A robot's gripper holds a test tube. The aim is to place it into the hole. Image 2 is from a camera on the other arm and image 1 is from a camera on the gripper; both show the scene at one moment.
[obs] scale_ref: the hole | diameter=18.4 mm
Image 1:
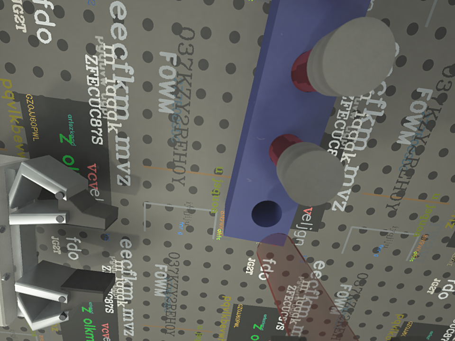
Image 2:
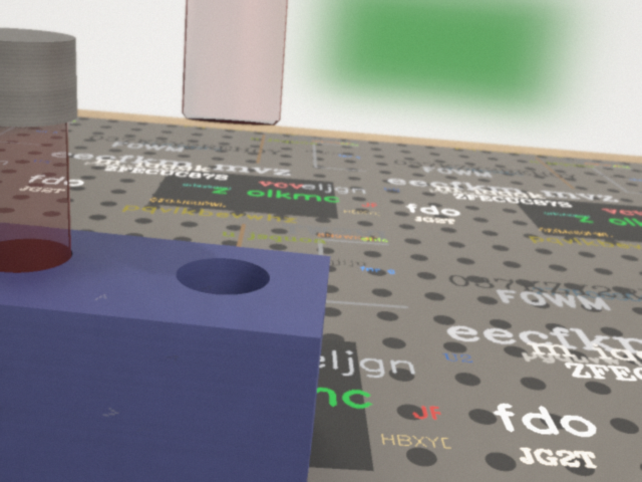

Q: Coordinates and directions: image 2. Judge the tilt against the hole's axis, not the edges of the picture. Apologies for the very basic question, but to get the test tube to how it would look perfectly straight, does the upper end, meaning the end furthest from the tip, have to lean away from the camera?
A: No

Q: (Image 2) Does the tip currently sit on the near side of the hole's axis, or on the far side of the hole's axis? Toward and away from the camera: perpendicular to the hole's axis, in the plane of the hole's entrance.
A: near side

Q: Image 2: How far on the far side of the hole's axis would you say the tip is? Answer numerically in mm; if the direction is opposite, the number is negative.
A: -1.2
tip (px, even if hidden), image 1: (274, 247)
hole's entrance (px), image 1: (266, 214)
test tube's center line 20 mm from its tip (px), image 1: (292, 282)
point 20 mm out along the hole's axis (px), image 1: (272, 234)
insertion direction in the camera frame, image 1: [0.01, -0.34, 0.94]
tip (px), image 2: (231, 121)
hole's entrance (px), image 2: (223, 275)
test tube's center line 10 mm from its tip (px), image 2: (234, 65)
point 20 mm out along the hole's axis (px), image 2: (228, 177)
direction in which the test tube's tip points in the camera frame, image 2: [-0.07, 0.98, 0.20]
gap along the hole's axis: 30.7 mm
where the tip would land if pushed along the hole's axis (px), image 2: (223, 277)
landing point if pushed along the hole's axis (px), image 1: (264, 214)
